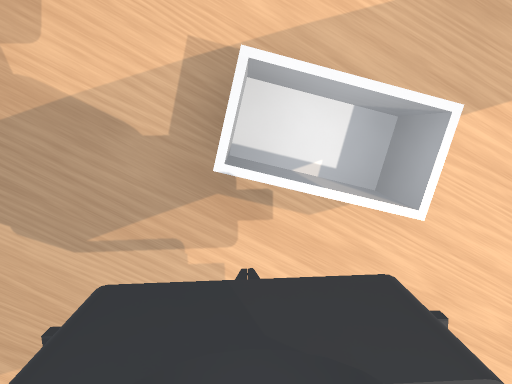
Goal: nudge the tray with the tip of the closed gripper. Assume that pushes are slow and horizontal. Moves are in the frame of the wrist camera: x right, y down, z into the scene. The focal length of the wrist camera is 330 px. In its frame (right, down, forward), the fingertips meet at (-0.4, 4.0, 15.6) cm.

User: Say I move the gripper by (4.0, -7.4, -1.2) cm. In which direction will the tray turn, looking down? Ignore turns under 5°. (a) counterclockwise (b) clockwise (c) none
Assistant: b
